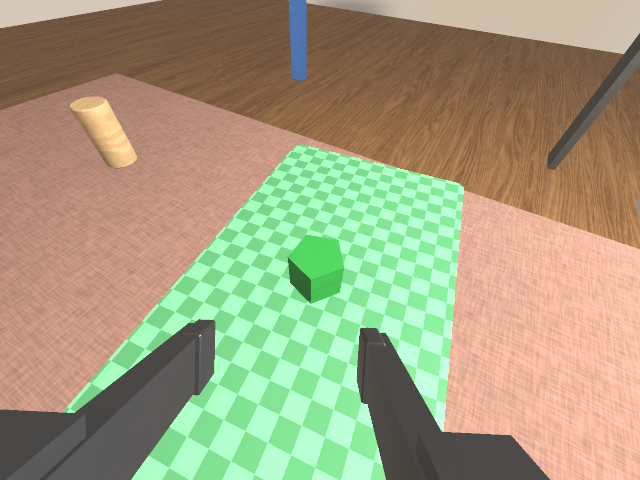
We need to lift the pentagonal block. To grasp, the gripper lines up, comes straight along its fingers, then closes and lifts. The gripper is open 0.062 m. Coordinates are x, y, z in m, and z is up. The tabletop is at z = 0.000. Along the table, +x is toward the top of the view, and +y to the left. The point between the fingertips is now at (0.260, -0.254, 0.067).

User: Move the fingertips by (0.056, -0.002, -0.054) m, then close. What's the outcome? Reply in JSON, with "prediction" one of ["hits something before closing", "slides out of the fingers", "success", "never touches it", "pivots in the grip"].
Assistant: {"prediction": "slides out of the fingers"}
